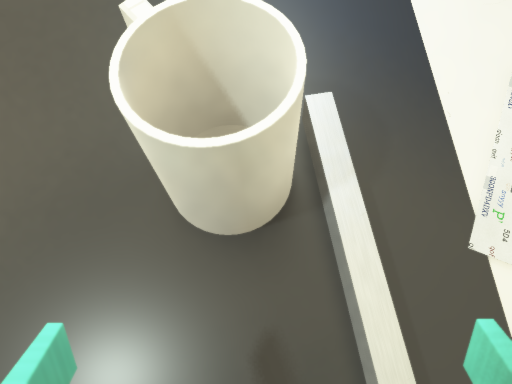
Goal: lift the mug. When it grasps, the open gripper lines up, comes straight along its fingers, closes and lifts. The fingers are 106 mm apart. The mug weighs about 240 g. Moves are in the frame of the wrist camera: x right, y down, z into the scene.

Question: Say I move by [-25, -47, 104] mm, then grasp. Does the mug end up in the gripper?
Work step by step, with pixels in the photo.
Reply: Open fingertips: [114, 180] and [315, 177]
Their height above the table: 35 mm
Way in: clear.
The fingers overlap it by 33 mm from their tips.
Width at the pads: 69 mm
Once gripped, the pads press on it about 20° from head-on.
Weight: about 240 g
Center of mass: [215, 130]
The pads can hold that.
Answer: Yes

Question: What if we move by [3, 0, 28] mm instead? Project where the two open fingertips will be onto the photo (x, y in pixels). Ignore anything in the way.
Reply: [116, 314] and [432, 311]

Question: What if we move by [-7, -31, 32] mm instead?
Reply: [94, 222] and [400, 217]

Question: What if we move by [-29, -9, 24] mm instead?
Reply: [15, 292] and [339, 289]
